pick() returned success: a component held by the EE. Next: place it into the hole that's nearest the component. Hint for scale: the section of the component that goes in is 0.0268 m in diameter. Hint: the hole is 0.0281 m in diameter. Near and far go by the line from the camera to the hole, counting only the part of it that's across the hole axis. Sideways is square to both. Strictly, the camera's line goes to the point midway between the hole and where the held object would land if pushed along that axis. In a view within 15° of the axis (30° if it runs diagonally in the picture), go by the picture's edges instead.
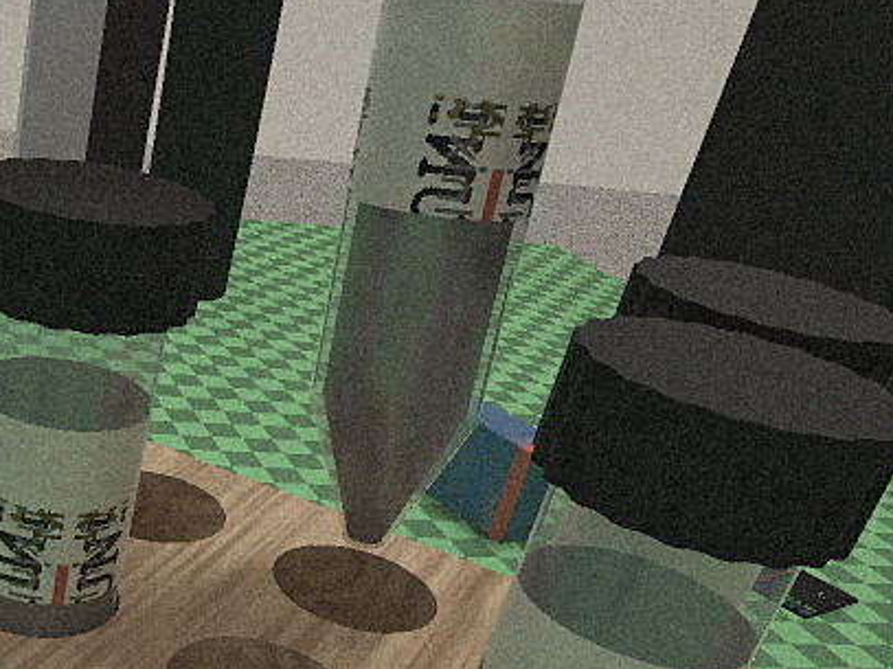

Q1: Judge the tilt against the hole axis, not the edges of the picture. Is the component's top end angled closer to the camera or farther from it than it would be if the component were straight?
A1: It's angled farther from the camera.

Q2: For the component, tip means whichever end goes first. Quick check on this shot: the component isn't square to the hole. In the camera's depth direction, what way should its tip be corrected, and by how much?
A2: Away from the camera, 3°

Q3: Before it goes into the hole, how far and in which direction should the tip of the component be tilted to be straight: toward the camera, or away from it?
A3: 3° away from the camera

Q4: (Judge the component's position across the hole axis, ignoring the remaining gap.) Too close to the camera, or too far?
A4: Too far.

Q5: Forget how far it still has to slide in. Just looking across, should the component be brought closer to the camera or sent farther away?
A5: closer

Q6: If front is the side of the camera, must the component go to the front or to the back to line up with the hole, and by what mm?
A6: To the front, 4.1 mm.

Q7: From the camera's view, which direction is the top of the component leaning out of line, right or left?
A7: Left

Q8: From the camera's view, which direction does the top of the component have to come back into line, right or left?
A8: Right

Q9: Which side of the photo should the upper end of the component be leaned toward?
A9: The right.

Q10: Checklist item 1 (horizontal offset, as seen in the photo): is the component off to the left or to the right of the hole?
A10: Left

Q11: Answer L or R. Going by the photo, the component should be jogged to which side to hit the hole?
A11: R
